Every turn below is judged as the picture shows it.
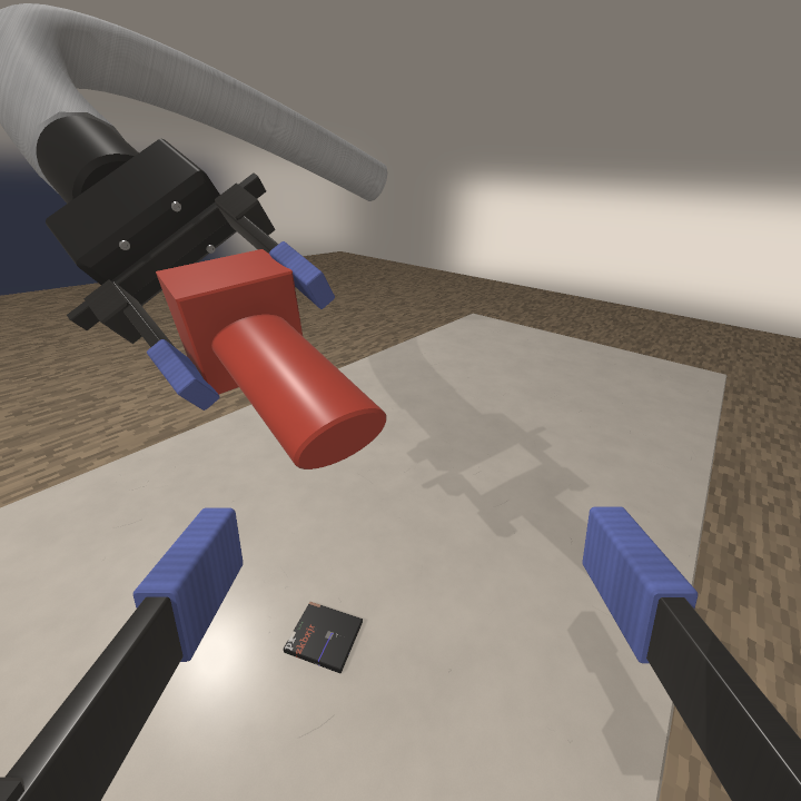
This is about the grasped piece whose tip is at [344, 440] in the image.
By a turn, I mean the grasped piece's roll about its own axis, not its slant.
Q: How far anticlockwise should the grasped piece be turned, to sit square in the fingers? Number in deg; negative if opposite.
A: 26
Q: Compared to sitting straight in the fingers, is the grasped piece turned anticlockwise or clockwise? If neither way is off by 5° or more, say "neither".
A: clockwise
